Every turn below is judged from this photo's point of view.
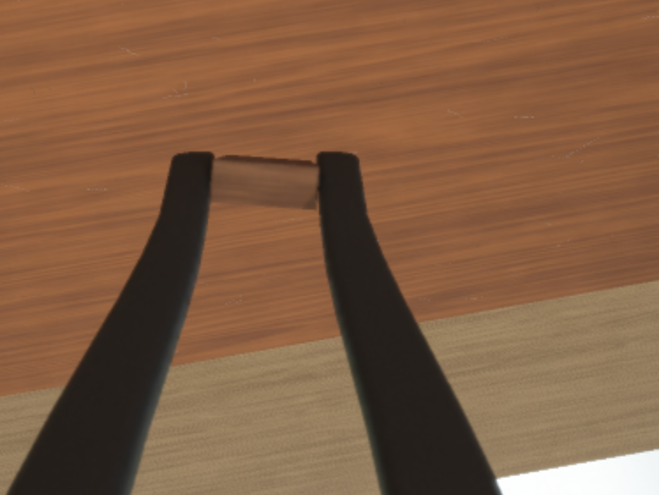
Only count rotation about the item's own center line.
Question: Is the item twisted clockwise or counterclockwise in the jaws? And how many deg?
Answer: clockwise, 4°
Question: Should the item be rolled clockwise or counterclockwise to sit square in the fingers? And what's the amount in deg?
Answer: counterclockwise, 4°
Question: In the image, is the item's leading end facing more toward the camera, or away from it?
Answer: away
